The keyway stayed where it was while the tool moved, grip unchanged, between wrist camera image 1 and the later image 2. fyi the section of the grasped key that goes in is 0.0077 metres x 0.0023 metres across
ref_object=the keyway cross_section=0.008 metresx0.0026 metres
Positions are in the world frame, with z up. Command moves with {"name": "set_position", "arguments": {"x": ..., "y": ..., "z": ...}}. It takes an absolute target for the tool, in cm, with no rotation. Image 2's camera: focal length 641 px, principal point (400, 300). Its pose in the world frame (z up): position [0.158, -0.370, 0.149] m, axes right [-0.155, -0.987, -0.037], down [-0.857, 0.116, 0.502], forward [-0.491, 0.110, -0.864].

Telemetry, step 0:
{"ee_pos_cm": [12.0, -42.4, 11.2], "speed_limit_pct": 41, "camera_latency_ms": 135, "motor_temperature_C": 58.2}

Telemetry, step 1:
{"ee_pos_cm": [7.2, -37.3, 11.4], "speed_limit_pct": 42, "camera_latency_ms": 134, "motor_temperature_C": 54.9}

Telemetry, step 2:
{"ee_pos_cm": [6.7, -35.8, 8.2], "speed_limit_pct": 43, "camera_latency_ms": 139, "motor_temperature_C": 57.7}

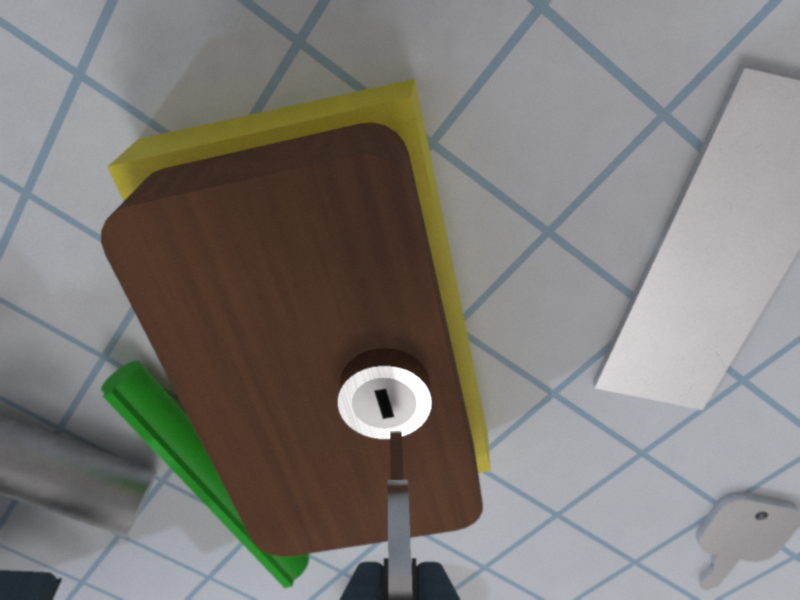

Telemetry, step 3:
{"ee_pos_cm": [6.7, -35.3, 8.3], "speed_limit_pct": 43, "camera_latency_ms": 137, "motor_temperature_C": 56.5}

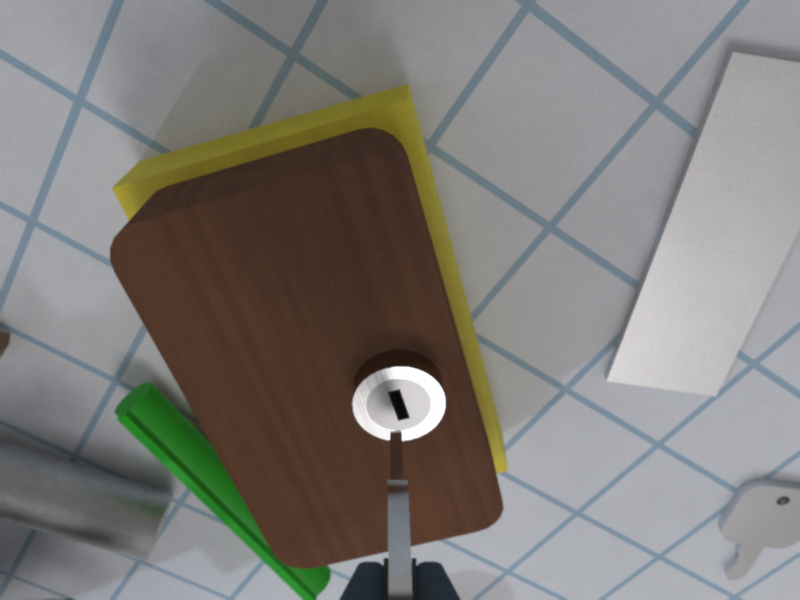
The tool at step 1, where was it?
[7.2, -37.3, 11.4]
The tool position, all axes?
[6.7, -35.3, 8.3]
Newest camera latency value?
137 ms
